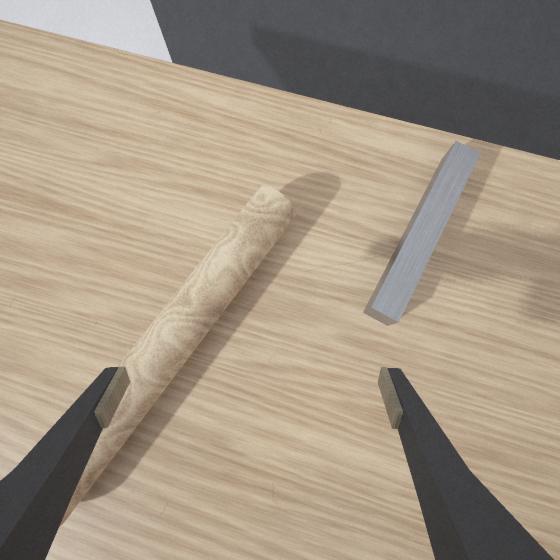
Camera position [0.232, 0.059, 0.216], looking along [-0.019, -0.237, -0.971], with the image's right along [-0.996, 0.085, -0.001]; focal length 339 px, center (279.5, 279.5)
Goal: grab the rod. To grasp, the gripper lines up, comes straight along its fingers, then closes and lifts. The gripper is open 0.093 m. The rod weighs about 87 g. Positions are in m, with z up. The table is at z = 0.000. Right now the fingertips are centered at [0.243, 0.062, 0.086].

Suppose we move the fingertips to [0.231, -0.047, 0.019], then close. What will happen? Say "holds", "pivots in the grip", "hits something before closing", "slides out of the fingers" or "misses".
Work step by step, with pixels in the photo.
Open fingertips: [195, 192] and [340, 193]
Their height above the table: 0.019 m
Way in: clear.
The fingers overlap it by 0.018 m from their tips.
They meet a corner or a slope.
That's too steep for friction to hold.
Answer: slides out of the fingers

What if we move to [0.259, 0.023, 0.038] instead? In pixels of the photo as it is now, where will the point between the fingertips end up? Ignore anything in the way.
[224, 299]

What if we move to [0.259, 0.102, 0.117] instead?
[189, 546]

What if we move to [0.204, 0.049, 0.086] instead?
[351, 330]

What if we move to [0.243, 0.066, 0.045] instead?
[260, 380]

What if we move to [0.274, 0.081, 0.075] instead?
[179, 431]

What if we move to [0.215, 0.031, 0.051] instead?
[309, 302]

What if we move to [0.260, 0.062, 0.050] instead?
[223, 374]
